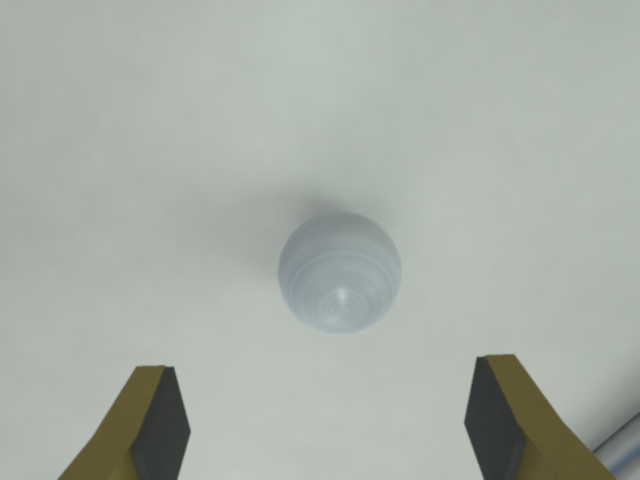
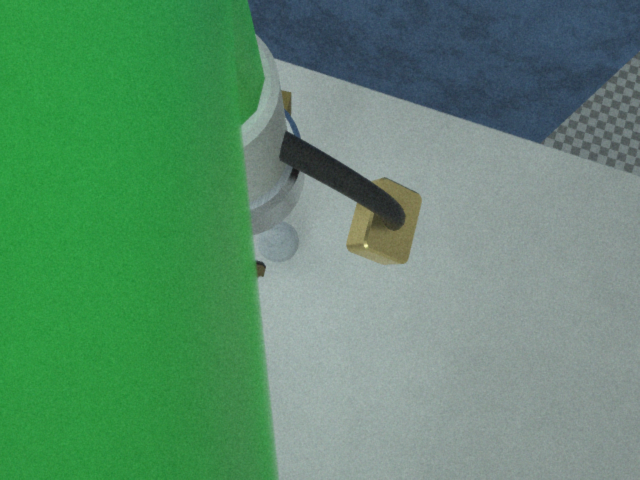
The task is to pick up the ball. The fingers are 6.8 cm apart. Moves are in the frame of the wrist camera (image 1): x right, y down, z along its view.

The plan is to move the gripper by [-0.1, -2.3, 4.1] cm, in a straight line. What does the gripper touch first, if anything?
Nothing

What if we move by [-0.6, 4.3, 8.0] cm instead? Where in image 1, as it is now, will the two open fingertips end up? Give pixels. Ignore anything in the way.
[228, 431] and [389, 426]

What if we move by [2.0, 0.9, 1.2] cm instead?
[273, 416] and [528, 408]

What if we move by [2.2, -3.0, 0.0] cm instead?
[275, 274] and [561, 265]

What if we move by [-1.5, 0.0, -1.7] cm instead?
[82, 430] and [424, 419]

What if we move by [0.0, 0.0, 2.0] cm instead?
[205, 373] and [445, 366]
